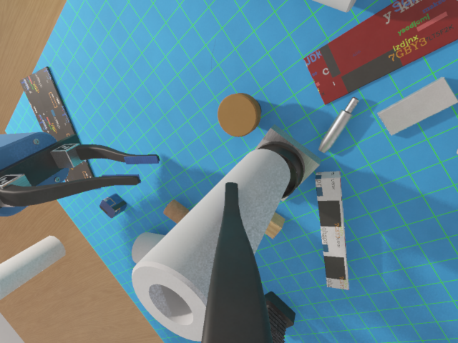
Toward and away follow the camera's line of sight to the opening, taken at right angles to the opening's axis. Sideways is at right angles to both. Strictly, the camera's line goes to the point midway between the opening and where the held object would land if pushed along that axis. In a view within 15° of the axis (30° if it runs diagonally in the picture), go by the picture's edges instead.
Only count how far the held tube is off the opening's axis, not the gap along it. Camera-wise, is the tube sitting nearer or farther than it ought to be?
nearer

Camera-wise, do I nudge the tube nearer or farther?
farther

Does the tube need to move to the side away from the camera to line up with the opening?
Yes

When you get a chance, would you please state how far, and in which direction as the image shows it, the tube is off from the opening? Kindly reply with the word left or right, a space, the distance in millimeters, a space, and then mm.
left 5.6 mm

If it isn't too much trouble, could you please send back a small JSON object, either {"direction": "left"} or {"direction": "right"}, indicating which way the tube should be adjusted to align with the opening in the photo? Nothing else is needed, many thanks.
{"direction": "right"}
